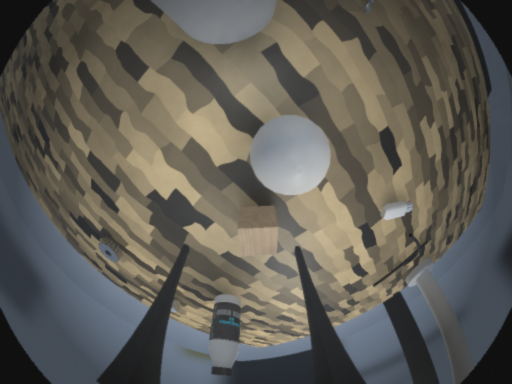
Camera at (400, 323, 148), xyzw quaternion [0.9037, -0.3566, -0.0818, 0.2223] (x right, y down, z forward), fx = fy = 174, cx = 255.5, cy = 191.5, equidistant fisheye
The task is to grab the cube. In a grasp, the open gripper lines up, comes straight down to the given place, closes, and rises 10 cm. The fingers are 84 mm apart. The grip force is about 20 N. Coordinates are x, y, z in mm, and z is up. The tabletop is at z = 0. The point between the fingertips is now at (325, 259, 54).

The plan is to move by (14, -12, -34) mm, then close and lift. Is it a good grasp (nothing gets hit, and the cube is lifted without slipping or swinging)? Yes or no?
Yes

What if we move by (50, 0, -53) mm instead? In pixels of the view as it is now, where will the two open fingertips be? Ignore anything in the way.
(237, 180) and (324, 181)

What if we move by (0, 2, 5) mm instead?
(185, 250) and (294, 252)
